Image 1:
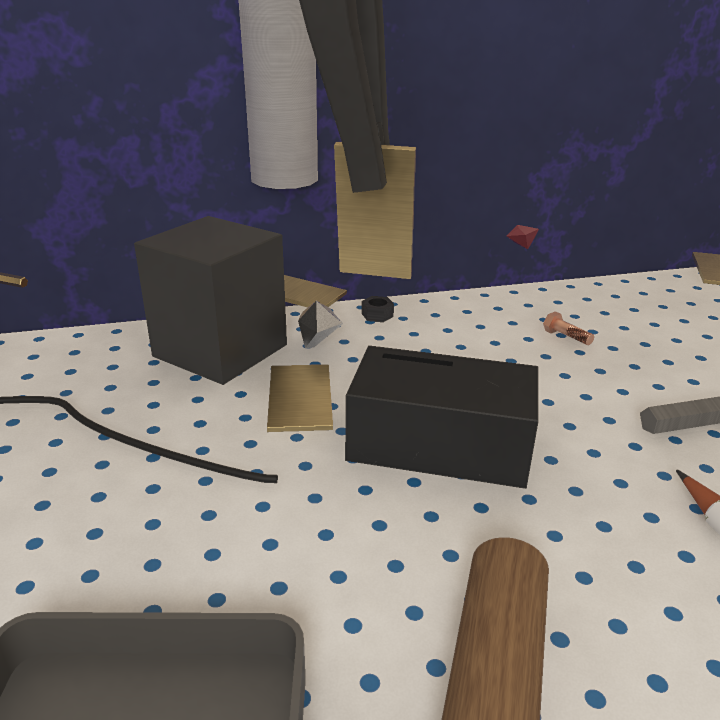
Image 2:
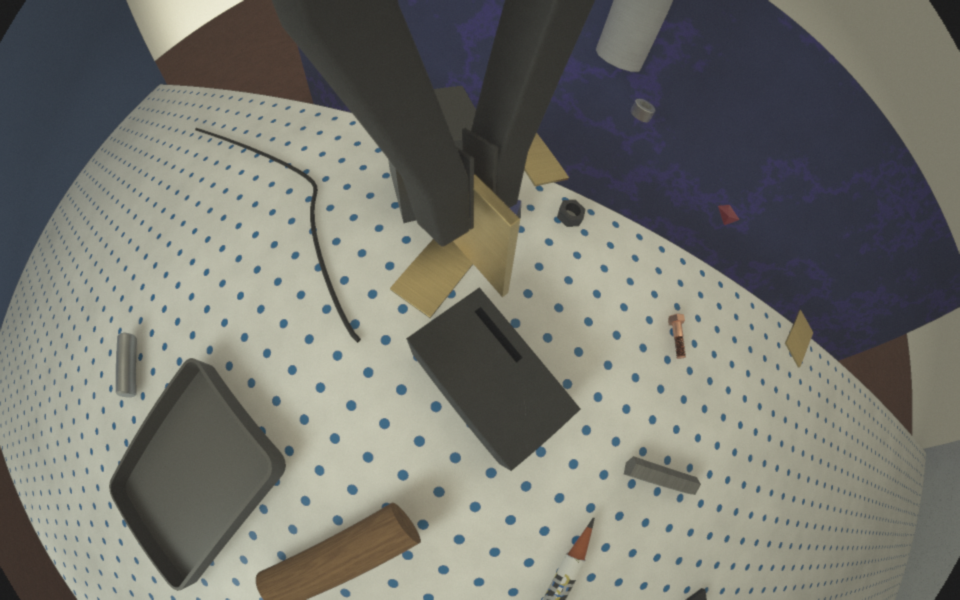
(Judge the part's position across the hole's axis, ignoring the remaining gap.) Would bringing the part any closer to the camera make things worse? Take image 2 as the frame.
No
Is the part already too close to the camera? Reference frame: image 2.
No
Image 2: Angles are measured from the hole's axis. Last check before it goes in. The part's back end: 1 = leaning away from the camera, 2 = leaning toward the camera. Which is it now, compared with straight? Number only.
2
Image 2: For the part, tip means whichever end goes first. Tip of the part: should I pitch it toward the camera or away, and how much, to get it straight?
Toward, 9°
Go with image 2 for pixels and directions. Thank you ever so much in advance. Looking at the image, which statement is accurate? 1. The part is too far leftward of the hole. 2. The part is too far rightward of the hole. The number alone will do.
1
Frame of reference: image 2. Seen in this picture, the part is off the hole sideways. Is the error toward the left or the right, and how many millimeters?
Toward the left, 19 mm
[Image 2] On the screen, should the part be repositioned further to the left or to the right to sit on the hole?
It should be repositioned further to the right.
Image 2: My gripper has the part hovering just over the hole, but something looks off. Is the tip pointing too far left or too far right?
Too far right.
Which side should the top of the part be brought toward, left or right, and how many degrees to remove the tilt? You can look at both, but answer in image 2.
Right, 5°
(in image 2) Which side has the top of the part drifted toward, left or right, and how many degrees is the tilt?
Left, 5°
